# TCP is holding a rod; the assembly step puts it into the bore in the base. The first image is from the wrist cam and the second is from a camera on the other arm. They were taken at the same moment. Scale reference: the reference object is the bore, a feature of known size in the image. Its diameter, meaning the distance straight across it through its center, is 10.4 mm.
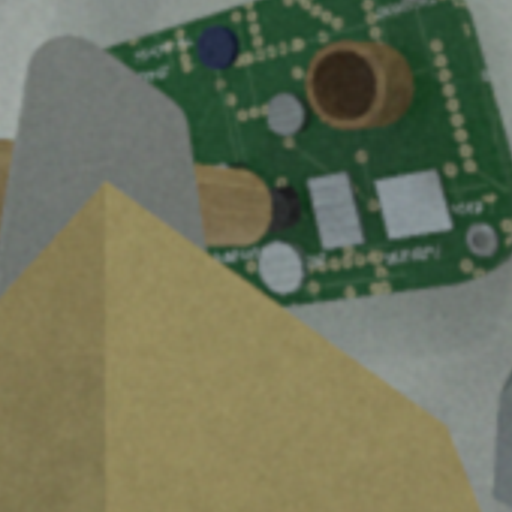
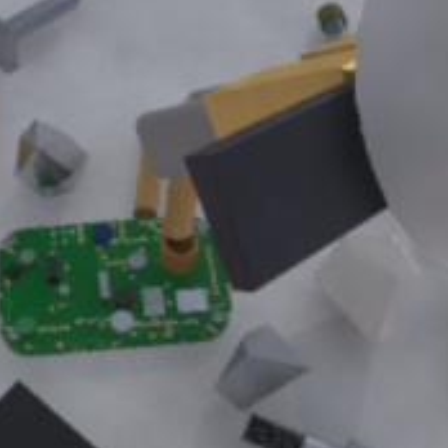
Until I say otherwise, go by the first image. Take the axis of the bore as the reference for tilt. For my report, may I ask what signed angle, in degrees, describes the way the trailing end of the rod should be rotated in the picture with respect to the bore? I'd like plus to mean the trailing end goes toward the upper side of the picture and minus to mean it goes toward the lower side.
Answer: -8°
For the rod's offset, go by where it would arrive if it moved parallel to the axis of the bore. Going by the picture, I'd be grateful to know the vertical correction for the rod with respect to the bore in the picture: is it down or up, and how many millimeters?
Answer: Up, 14.4 mm
